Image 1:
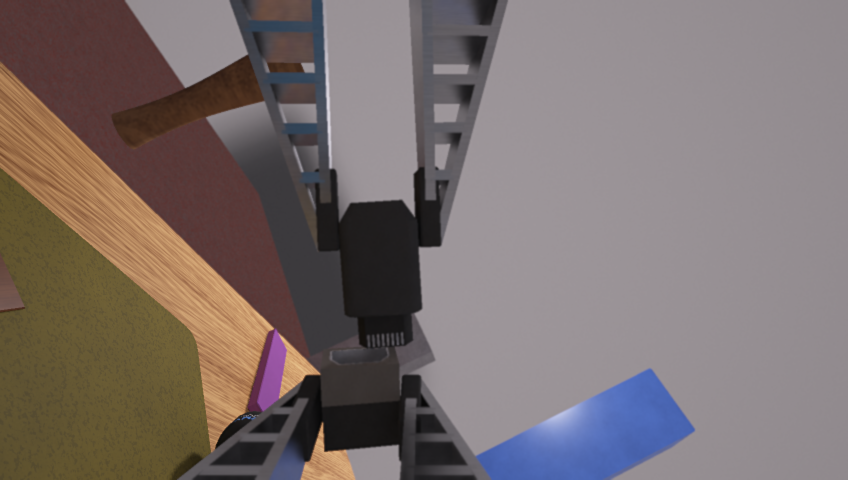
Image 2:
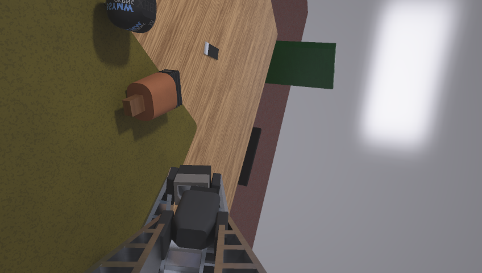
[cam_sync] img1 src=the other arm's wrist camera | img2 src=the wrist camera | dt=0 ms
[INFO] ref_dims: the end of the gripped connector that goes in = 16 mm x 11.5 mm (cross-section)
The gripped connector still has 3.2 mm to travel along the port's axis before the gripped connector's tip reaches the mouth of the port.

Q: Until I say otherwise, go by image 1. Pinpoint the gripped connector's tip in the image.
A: (386, 342)
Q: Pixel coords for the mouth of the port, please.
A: (359, 356)
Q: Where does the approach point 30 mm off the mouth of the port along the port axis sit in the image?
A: (355, 254)
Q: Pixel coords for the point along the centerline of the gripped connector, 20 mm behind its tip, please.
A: (381, 275)
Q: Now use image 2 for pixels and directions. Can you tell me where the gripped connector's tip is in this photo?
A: (203, 194)
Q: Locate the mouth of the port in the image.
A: (191, 194)
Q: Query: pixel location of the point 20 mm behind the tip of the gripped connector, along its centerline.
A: (198, 213)
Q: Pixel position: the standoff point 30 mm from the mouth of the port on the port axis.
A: (183, 224)
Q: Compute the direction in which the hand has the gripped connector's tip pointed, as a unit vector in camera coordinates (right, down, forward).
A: [0.02, -0.33, 0.94]
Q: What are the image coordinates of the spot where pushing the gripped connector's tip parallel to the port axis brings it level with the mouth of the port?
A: (203, 192)
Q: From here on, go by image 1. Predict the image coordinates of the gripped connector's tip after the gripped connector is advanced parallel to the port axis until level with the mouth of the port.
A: (386, 352)
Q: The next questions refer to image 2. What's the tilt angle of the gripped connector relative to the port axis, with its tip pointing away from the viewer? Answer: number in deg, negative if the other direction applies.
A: 1
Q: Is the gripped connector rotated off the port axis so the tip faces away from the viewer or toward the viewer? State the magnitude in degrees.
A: 1 degree away
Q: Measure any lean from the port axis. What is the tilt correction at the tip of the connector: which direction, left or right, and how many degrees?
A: Left, 2°
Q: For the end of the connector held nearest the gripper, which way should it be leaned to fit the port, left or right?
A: right
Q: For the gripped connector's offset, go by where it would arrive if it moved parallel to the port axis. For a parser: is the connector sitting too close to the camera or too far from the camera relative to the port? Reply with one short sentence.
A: It is too close to the camera.
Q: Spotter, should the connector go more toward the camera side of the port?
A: No
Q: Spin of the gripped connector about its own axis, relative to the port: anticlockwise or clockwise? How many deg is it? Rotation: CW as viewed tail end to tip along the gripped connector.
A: 5 degrees clockwise
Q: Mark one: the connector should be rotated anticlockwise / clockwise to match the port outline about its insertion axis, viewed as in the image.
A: anticlockwise
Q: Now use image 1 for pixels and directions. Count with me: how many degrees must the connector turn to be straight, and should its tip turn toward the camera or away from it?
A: 2 degrees, away from the camera.
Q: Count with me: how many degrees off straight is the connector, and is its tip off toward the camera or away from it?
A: 2 degrees, toward the camera.
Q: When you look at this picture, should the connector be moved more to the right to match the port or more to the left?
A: left
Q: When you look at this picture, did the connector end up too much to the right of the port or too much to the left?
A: right
